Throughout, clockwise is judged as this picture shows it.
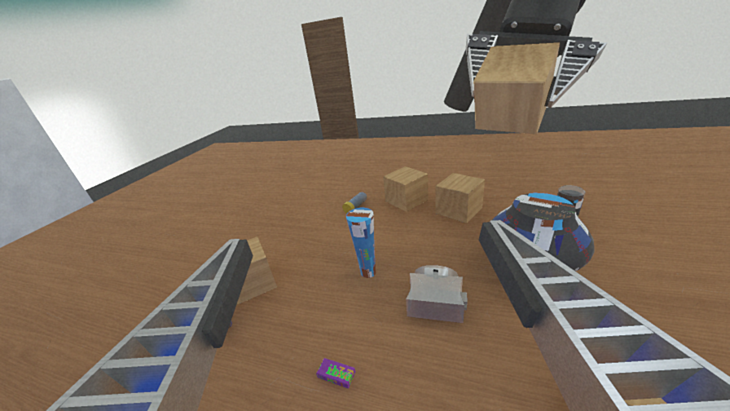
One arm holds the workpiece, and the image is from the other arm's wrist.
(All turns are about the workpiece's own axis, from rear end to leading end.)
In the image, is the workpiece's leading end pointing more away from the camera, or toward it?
Toward
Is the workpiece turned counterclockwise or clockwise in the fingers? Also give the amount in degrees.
Counterclockwise, 10 degrees
